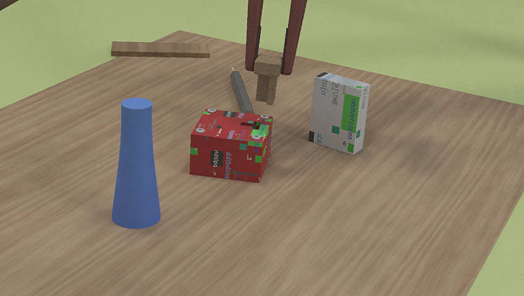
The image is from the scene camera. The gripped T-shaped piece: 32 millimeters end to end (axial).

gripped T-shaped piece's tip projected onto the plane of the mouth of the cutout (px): [262, 126]
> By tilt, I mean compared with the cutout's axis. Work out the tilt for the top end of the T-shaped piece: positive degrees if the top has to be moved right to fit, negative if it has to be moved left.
-3°
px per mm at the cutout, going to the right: 1.4
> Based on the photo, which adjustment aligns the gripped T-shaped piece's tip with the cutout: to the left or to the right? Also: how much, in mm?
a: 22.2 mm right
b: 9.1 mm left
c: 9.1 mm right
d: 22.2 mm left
b
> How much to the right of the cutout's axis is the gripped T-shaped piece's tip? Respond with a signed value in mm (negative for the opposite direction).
9.1
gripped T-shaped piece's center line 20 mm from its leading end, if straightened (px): [266, 74]
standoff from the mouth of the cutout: 19.9 mm
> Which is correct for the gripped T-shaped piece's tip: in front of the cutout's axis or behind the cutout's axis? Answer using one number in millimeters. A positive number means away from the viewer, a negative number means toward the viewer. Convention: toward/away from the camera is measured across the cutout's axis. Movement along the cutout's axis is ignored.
-2.3
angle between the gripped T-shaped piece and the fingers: 28 deg
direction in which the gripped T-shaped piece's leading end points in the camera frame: [-0.11, 0.92, 0.39]
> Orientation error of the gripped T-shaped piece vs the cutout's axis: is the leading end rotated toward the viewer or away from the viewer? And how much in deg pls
2 deg toward
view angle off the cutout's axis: 67 deg
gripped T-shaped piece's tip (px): [264, 101]
